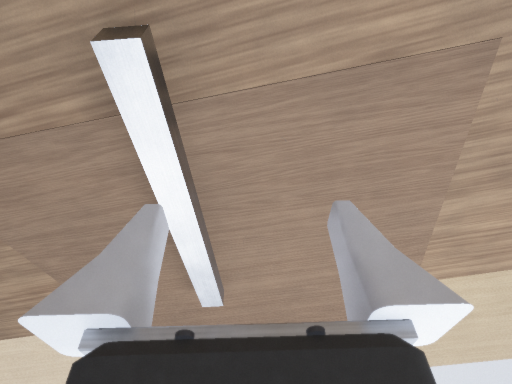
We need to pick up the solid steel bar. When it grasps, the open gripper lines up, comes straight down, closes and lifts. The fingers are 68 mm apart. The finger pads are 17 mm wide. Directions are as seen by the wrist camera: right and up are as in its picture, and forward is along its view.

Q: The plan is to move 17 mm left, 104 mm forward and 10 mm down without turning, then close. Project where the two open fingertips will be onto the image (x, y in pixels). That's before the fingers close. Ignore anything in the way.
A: (184, 219) and (274, 217)

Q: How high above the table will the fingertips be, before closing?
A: 10 mm

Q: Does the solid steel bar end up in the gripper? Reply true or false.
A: false

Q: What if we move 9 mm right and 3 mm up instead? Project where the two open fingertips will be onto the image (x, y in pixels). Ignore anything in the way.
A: (188, 208) and (352, 205)

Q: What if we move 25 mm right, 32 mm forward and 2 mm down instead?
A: (232, 215) and (363, 212)
